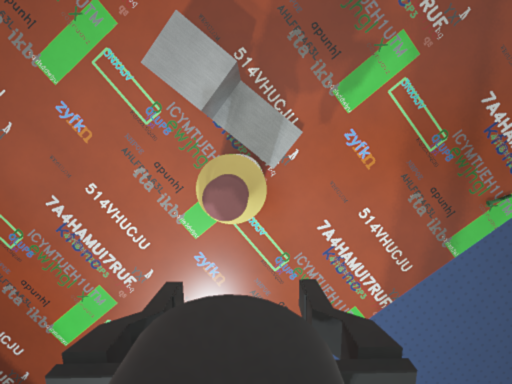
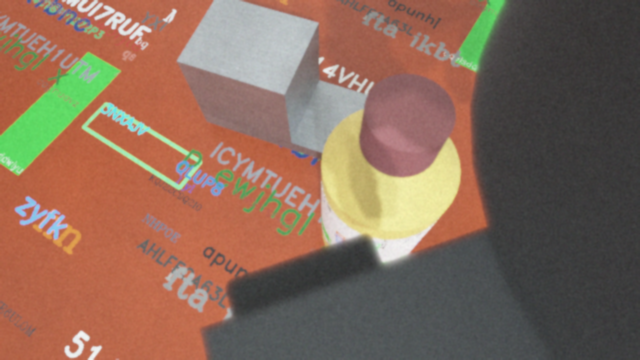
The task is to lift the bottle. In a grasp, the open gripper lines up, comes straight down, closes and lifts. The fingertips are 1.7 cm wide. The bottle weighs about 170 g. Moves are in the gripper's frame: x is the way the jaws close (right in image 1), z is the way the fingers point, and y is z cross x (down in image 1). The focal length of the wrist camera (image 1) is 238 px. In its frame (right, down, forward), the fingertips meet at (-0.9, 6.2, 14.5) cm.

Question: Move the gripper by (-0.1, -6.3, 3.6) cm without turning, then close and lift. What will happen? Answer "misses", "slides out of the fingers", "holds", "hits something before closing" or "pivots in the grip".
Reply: holds

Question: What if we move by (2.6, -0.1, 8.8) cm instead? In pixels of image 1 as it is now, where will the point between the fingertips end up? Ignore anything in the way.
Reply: (273, 239)

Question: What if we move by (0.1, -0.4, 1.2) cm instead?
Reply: (243, 277)

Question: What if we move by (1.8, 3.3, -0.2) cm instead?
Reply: (270, 343)
